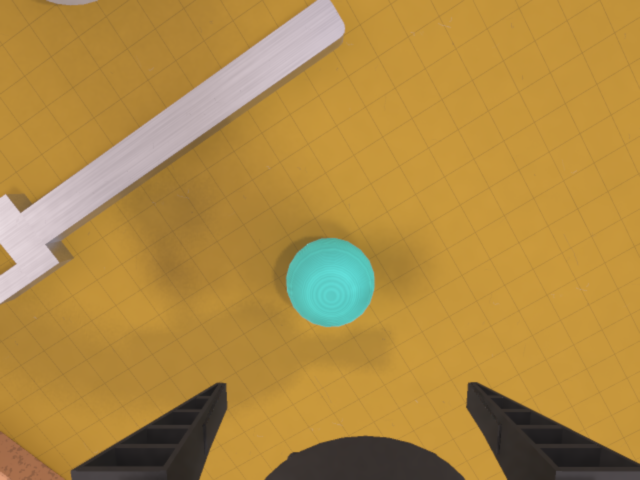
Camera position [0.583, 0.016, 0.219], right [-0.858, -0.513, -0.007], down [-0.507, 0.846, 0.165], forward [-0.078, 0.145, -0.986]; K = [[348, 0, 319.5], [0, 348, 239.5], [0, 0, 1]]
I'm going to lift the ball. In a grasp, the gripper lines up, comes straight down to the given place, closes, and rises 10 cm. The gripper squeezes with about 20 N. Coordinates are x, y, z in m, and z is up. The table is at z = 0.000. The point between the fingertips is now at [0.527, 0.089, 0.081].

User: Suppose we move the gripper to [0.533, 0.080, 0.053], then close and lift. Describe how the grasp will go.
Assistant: The fingers miss it, and close on air.

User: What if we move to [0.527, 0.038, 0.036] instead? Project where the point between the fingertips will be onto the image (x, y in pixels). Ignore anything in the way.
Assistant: [390, 271]

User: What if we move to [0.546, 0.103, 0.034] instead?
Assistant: [297, 349]

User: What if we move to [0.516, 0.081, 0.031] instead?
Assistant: [362, 340]

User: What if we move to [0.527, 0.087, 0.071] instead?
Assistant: [347, 379]
